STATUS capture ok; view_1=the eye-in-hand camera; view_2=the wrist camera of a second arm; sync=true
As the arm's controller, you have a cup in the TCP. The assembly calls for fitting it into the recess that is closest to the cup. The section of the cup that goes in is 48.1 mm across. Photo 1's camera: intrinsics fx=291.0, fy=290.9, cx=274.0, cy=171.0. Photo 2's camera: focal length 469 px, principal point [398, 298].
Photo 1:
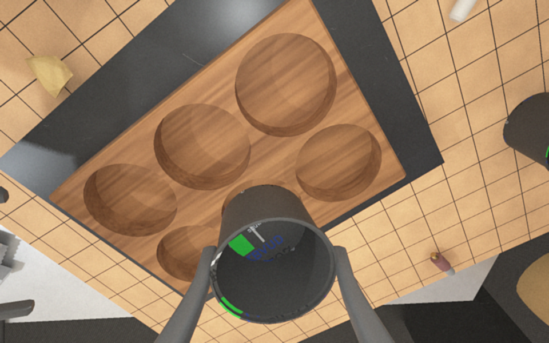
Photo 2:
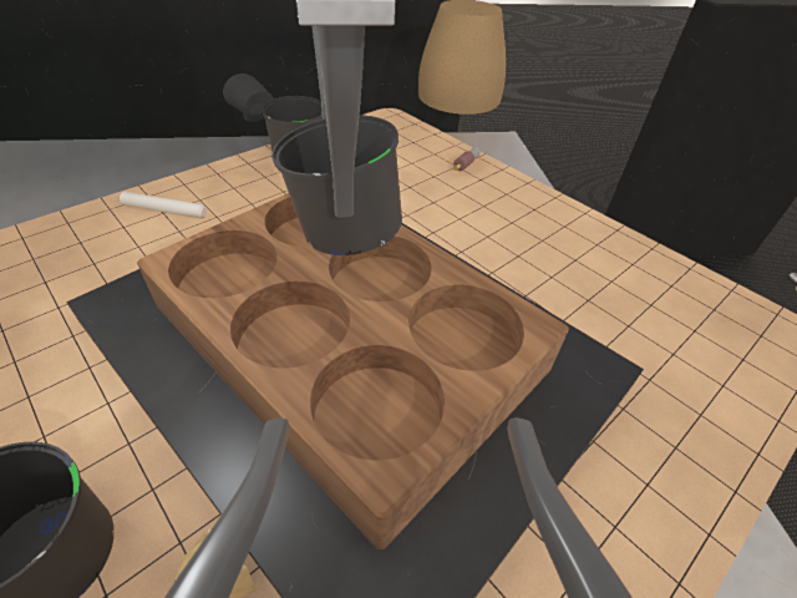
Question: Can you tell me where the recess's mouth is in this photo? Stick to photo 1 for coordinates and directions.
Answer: [263, 213]
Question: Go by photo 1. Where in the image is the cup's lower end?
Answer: [265, 224]
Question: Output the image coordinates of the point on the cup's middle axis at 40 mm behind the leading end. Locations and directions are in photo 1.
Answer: [274, 271]
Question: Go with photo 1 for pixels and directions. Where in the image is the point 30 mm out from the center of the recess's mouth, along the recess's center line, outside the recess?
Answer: [266, 245]
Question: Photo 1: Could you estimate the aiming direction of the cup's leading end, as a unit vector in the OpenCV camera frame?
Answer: [-0.13, -0.33, 0.93]
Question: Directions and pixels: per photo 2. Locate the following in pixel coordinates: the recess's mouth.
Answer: [380, 265]
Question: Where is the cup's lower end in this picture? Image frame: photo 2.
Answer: [353, 224]
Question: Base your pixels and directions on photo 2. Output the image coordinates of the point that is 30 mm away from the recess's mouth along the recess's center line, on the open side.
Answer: [381, 218]
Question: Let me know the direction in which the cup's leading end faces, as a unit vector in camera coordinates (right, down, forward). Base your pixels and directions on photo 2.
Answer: [0.12, 0.71, 0.69]
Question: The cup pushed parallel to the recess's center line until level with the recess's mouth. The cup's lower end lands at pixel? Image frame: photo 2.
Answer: [354, 268]
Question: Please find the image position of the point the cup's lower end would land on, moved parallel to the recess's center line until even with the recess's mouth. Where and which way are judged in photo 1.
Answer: [262, 196]
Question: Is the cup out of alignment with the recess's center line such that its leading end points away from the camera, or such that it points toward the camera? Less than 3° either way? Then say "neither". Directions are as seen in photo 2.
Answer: neither
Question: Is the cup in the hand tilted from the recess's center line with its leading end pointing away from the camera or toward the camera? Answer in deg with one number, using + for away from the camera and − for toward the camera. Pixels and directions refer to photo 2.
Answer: -1
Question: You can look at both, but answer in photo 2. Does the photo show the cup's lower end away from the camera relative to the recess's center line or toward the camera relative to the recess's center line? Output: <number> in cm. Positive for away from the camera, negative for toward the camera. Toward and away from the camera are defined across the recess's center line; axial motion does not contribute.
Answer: -0.2
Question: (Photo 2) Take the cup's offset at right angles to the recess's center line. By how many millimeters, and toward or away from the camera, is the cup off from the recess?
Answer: 2 mm toward the camera.
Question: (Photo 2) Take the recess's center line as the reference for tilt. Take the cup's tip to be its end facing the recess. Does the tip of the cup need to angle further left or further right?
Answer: Further left
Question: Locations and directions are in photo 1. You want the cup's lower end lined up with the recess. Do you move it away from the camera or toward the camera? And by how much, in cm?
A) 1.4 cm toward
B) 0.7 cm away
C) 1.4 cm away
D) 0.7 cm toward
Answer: C
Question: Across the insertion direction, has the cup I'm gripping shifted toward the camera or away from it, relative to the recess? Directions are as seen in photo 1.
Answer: It has shifted toward the camera.
